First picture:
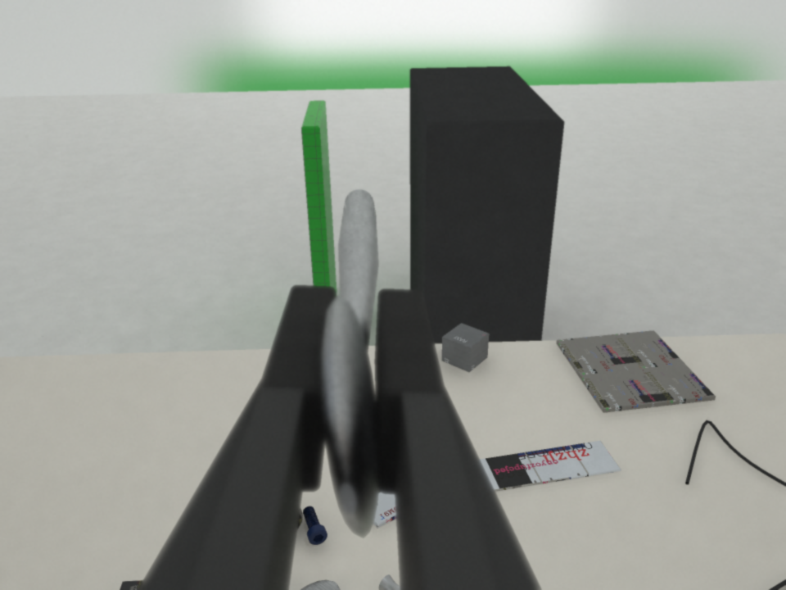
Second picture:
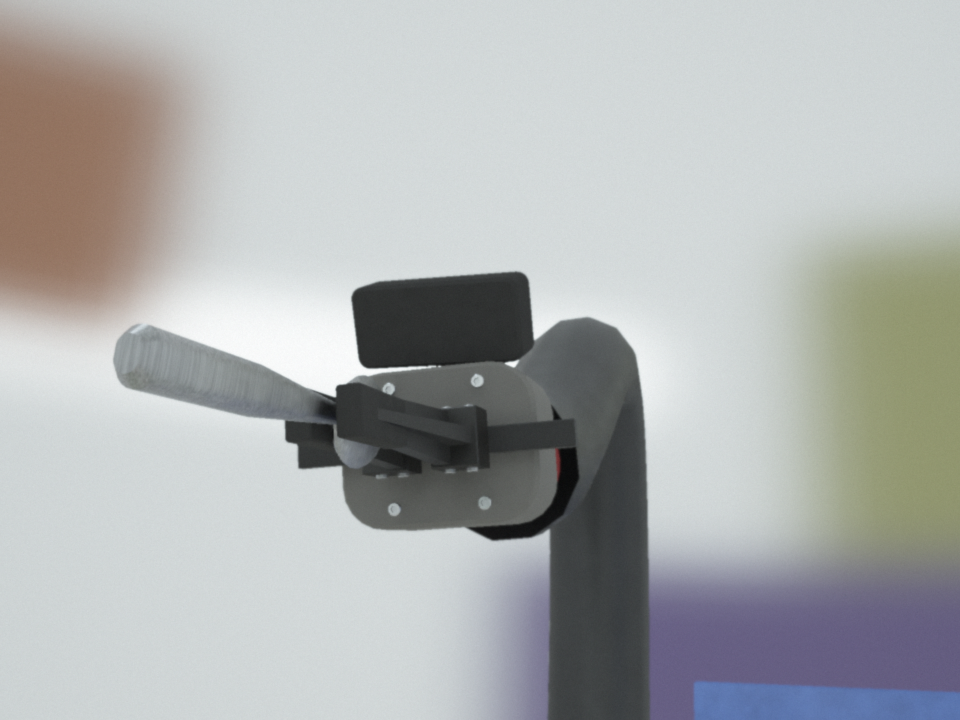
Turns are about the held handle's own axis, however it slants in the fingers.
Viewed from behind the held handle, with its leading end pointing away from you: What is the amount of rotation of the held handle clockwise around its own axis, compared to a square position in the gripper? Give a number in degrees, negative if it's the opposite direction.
-12
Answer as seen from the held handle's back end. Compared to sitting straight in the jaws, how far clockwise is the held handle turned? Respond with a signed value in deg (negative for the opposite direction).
-12
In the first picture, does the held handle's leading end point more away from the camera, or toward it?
away
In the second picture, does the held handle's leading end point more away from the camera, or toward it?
toward
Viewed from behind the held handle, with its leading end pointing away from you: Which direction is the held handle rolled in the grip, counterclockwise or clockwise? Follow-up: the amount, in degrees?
counterclockwise, 12 degrees
